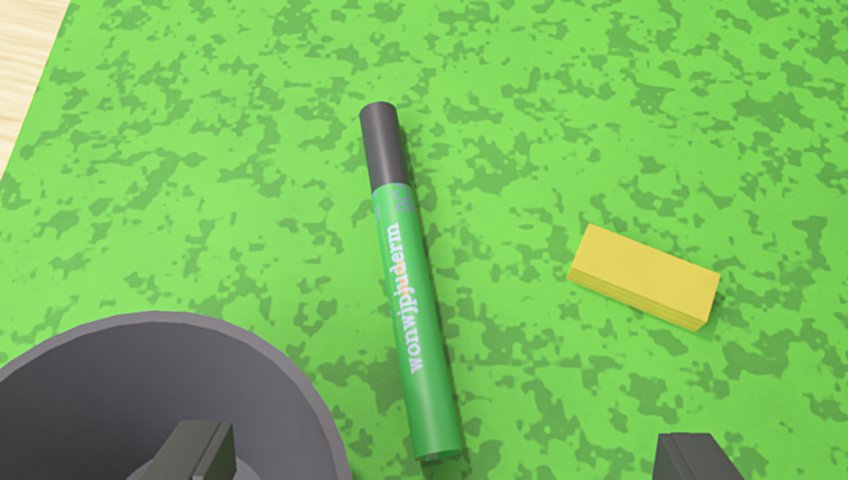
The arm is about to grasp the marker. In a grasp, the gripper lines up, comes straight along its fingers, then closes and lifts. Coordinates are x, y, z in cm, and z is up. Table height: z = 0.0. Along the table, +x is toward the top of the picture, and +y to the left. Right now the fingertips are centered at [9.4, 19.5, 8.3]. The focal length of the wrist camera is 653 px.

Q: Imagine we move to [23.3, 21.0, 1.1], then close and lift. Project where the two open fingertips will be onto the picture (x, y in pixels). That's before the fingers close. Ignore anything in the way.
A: [289, 125] and [508, 128]

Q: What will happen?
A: It's held firmly, and lifts cleanly.

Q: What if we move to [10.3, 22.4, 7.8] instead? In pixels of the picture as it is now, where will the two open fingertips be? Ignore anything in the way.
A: [122, 408] and [514, 417]

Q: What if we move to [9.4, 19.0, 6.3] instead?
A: [279, 460] and [650, 469]
